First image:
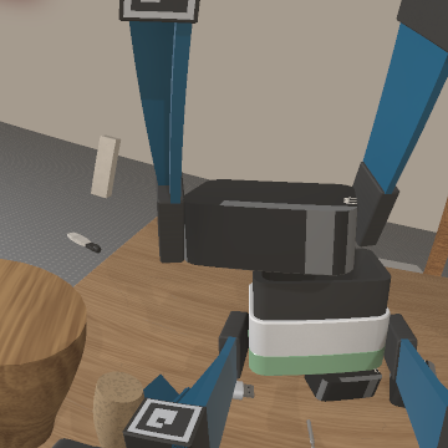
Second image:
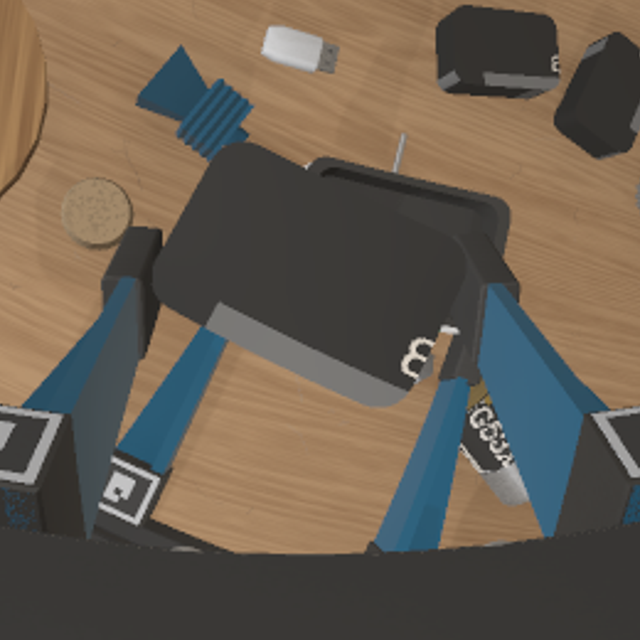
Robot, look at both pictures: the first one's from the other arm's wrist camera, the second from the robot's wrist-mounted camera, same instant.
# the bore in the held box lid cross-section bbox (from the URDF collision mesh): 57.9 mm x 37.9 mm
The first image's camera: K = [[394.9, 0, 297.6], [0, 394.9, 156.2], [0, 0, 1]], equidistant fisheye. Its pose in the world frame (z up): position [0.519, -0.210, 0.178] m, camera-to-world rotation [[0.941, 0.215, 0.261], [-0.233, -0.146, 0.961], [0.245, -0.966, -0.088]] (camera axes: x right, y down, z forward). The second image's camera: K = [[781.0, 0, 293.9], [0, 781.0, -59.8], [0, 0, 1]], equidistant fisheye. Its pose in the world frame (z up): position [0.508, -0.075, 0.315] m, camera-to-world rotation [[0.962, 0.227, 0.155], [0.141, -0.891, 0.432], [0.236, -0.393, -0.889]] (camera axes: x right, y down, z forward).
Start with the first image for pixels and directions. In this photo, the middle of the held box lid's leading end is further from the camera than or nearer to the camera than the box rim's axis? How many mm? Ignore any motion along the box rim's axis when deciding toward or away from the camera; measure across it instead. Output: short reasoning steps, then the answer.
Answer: Leading end at (272,249), box rim at (319,264)
Gap along the axis ≈ 12.7 mm
Pushed straight on, it lands at (271,279)
Its miss has a component of 17.1 px nearer to the camera
Scale that way ≈ 1.0 px/mm
Offset = 17.1 / 1.0 = 17.1 mm
=> 17.1 mm nearer
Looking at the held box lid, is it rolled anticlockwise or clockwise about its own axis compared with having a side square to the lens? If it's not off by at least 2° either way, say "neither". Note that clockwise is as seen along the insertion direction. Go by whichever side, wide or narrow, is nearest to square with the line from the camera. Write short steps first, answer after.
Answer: Across its leading end, its midline runs from (196,243) to (352,253)
Square to the camera, that would run from (193,247) to (351,248)
So it's rolled about 9° clockwise
=> Clockwise
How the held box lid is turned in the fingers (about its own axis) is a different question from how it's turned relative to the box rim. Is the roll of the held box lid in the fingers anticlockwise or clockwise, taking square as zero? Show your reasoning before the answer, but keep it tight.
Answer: Across its leading end, its midline runs from (196,243) to (352,253)
Square in the fingers, that would run from (192,256) to (343,241)
So it's rolled about 26° clockwise
=> Clockwise
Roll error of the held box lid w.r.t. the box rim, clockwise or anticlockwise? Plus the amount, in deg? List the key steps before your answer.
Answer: Across its leading end, its midline runs from (196,243) to (352,253)
Matched to the box rim, that would run from (192,249) to (350,247)
So it's rolled about 12° clockwise
=> 12° clockwise
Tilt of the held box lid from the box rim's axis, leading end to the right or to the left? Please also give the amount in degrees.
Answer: 1° right
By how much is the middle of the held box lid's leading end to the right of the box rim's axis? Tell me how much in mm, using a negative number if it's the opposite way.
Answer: -19.3
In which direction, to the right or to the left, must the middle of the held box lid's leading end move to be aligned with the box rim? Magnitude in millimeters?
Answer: 19.3 mm right
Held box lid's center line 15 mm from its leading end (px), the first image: (272,212)
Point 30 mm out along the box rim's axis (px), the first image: (323,197)
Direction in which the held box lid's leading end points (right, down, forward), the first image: [-0.02, 0.99, 0.14]
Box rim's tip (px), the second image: (398,244)
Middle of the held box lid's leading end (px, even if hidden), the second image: (307,277)
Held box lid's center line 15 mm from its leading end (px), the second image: (309,275)
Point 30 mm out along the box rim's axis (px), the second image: (420,236)
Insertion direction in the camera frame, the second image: [-0.03, 0.43, 0.90]
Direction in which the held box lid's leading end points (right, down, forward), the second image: [-0.01, 0.44, 0.90]
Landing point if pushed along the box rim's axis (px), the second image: (305,277)
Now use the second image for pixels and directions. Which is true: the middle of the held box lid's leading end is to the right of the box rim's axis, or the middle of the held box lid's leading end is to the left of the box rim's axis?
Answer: Left
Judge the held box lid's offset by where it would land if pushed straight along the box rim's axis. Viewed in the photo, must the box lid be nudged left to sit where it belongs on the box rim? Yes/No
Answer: No
